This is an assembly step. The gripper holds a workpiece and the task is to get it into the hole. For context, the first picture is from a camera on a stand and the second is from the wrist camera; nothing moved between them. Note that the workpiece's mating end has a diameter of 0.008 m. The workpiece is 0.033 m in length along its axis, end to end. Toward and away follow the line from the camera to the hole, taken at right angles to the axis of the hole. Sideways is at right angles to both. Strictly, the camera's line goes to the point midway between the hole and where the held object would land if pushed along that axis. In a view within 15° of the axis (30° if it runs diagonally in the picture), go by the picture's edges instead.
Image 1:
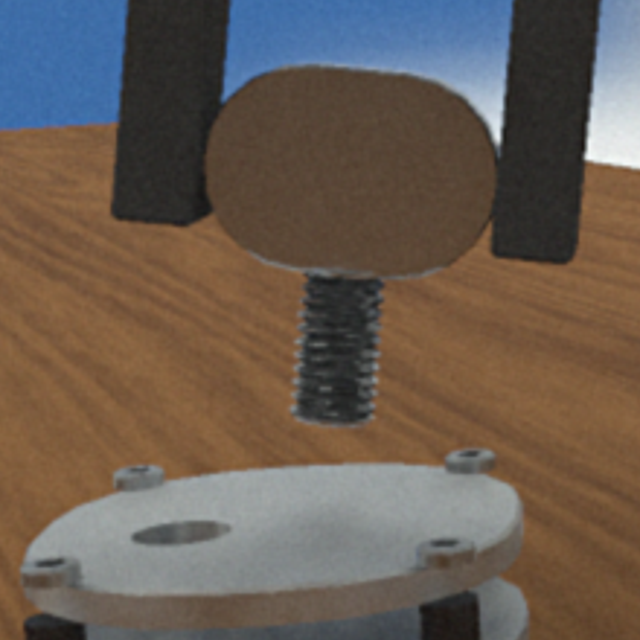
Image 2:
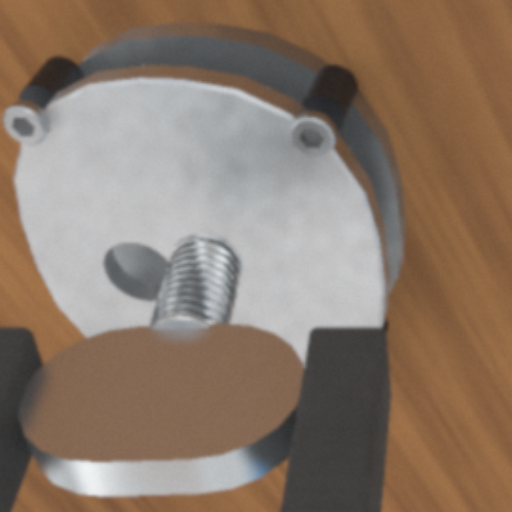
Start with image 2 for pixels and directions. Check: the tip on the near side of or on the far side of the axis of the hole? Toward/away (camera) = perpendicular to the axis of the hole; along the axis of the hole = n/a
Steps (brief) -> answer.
Image 2: tip at [207, 260], hole at [139, 272]
Image 1: tip at [332, 418], hole at [181, 532]
Let g be the gap along the axis, d the offset away from image 2's camera, and s the offset to the right in image 2
s ≈ 6.1 mm
In image 2 it looks -4.7 mm out along the axis: 0.7 g + 0.72 d - 0.02 s = -4.7
In image 1 it looks 9.2 mm out along the axis: 0.97 g - 0.16 d - 0.16 s = 9.2
Solving: g = 8.1 mm, d = -14.3 mm
Answer: near side

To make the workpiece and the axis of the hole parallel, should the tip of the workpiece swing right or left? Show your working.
Tip at [207, 260]
30 mm back along its center line: [154, 456]
If it were straight, that would be at [109, 453]
The difference has a component of 40.7 px right
At about 10.98 px/mm, that's 40.7 / 10.98 = 3.7 mm
Its tail end leans asin(3.7 / 30) = 7° that way, so its tip points left
Answer: right

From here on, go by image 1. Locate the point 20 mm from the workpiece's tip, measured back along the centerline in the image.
[350, 206]

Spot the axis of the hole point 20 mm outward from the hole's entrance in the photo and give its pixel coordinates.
[167, 311]

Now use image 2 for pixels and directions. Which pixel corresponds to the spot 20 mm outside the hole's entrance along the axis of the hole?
[76, 383]

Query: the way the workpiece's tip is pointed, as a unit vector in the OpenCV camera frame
[0.00, -0.67, 0.74]

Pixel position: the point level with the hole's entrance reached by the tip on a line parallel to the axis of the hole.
[229, 218]

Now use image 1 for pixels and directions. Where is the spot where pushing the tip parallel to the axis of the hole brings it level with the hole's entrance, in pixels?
[336, 503]
